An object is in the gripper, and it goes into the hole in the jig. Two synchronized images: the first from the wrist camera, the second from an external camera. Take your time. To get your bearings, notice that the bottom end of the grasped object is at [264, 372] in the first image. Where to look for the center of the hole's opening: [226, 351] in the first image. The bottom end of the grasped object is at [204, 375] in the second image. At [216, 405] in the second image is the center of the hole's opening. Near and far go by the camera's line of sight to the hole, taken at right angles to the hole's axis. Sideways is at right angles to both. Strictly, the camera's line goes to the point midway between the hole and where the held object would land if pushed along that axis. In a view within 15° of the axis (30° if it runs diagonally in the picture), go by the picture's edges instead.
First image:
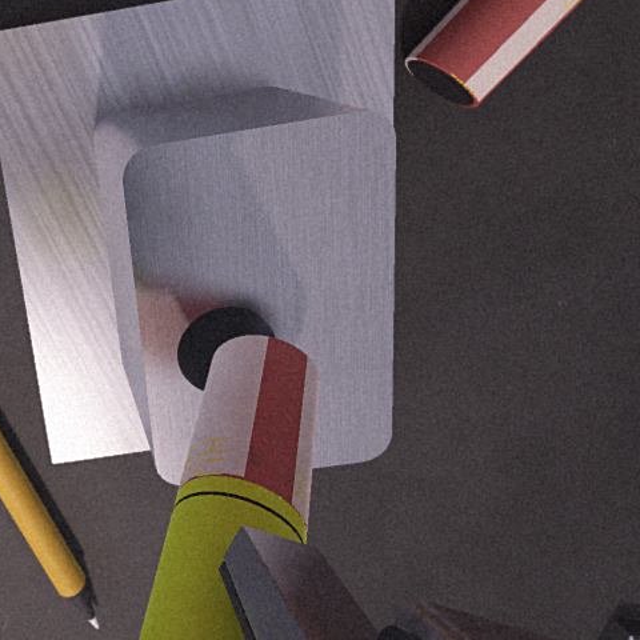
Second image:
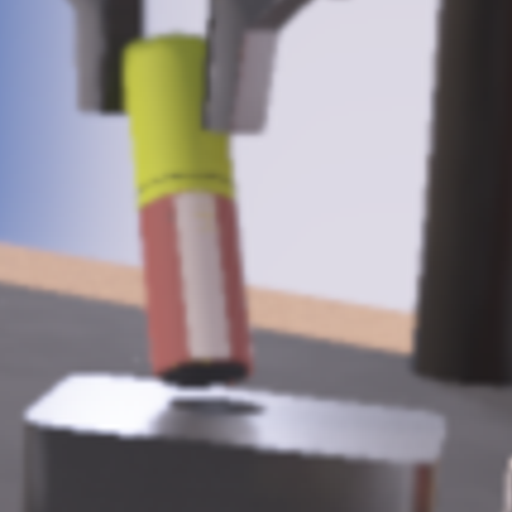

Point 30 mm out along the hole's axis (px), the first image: [280, 433]
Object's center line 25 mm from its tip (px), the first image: [247, 468]
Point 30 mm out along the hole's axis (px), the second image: [225, 259]
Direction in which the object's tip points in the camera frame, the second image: [0.11, 0.98, -0.15]
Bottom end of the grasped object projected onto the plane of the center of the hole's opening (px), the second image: [202, 409]
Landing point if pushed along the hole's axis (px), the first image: [252, 356]
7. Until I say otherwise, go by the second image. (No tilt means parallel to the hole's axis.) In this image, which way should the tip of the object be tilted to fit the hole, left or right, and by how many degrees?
Left, 9 degrees
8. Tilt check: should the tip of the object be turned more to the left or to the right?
left
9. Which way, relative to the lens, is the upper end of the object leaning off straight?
Away from the lens
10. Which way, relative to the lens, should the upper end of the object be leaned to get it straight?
Toward the lens
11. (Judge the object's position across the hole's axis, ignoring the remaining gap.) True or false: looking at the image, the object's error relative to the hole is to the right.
False
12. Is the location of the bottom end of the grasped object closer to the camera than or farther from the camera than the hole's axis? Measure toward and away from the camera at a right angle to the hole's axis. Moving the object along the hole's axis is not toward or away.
Closer
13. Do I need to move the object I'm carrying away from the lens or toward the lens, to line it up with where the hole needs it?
I need to move it away from the lens.
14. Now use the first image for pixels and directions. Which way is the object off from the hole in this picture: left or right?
right
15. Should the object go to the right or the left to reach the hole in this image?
The left
